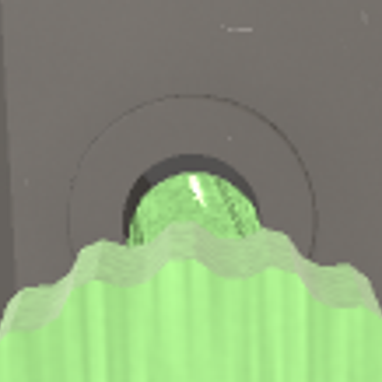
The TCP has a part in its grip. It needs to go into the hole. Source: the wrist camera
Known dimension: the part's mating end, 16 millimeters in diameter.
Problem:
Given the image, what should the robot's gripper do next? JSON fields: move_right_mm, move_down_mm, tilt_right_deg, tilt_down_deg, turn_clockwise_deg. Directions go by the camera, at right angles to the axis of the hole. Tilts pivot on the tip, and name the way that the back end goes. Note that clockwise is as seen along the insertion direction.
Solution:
{"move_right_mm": -0.3, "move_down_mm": 0.0, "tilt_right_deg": 0, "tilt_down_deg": 0, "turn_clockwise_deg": 0}
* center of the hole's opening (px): (191, 222)
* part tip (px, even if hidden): (194, 235)
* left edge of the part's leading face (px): (134, 235)
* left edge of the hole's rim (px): (122, 222)
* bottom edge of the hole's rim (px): (191, 290)
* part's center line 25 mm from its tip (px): (195, 282)
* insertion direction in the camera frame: [0.00, -0.28, 0.96]
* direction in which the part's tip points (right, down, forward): [0.00, -0.28, 0.96]
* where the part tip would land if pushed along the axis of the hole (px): (194, 222)
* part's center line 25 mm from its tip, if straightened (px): (195, 282)
